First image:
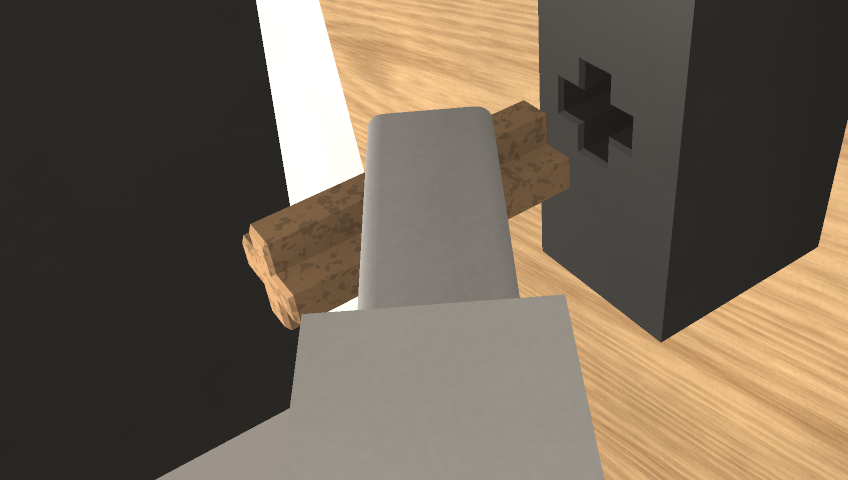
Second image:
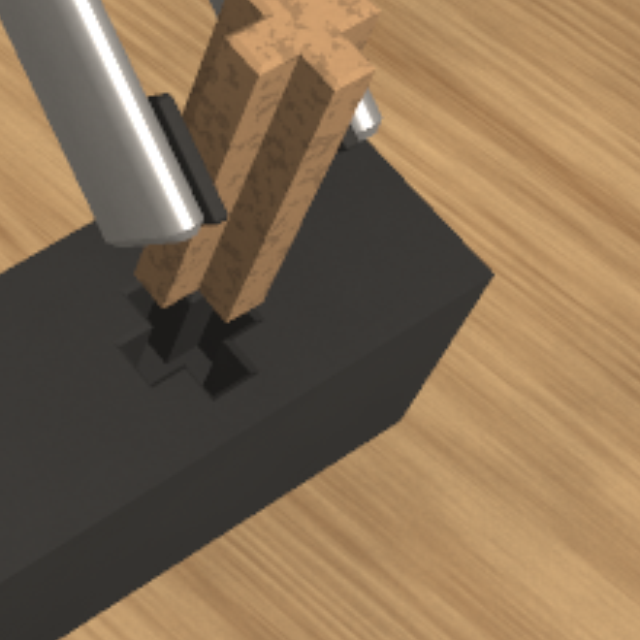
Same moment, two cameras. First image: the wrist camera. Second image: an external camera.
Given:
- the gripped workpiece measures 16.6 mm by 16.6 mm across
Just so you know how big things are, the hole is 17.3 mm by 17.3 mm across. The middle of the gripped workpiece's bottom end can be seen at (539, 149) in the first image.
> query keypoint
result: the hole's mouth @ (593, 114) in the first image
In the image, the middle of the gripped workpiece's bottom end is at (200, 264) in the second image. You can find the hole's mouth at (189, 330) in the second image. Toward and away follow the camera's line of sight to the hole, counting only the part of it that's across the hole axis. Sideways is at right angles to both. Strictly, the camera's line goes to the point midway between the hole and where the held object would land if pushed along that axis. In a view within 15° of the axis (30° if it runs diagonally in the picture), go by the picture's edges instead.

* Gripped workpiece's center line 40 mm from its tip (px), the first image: (325, 252)
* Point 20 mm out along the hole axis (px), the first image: (499, 157)
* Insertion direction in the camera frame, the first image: [0.83, -0.40, 0.38]
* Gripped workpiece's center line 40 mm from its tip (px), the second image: (281, 73)
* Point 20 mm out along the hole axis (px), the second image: (222, 251)
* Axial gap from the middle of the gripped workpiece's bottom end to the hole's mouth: 14 mm
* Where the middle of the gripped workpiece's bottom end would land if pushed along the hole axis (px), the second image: (178, 317)
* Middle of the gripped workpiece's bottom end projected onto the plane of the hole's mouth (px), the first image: (602, 119)
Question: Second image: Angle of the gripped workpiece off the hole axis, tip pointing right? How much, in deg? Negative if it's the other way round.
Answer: 0
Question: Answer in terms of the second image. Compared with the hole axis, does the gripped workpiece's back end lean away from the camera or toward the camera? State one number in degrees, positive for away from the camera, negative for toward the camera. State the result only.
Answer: 1
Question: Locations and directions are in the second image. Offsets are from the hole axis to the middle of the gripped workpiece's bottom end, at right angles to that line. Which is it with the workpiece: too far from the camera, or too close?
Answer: Too far from the camera, 1 mm.
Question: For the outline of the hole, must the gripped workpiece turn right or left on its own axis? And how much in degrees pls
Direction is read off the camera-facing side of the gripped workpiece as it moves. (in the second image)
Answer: Right, 1°
